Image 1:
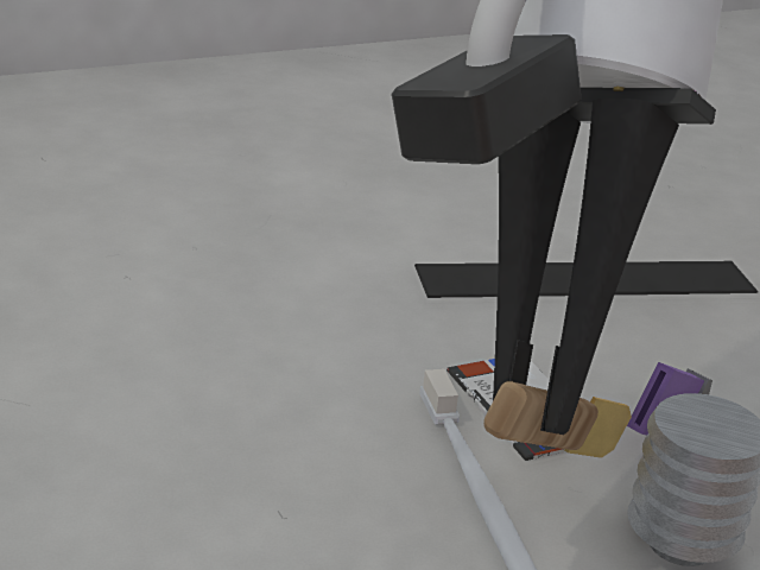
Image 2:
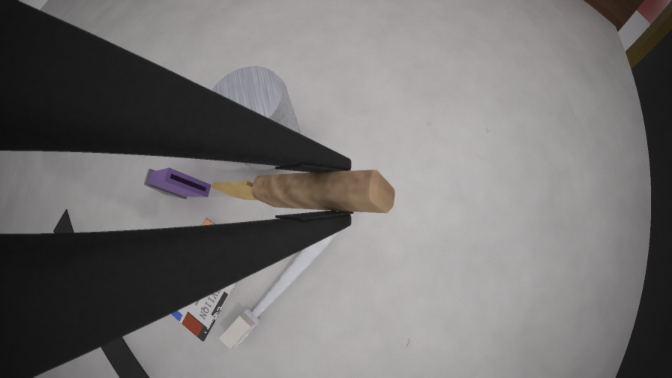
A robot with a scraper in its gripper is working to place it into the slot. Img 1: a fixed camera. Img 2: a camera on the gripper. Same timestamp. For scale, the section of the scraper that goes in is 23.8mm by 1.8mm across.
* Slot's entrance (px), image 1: (650, 398)
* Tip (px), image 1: (621, 432)
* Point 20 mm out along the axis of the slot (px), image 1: (631, 392)
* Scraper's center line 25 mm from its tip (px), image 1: (595, 427)
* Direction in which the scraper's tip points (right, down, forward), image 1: [0.57, 0.18, 0.80]
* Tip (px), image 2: (221, 191)
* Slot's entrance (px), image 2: (188, 183)
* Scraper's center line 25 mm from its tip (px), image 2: (247, 191)
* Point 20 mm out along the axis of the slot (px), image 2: (204, 181)
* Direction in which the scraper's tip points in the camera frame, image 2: [-0.83, -0.01, 0.56]
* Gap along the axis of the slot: 11.1 mm
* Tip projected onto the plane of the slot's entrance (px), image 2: (212, 191)
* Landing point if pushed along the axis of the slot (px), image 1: (632, 435)
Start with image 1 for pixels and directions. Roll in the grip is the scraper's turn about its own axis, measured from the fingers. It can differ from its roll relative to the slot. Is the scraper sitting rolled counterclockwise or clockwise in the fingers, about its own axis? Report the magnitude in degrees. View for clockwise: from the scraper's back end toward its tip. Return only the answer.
20° clockwise
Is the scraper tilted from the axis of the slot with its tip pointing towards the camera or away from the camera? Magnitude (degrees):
0°
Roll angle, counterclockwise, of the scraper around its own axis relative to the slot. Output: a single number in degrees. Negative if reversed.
-2
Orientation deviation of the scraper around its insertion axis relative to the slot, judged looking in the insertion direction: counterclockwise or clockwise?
clockwise
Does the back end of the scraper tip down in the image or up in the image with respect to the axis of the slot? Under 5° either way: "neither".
neither
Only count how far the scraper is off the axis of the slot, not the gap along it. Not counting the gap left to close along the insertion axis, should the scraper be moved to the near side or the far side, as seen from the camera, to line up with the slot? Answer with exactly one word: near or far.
near
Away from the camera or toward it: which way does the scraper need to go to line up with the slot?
toward
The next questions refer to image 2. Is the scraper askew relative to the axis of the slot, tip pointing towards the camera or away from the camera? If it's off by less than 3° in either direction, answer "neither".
neither
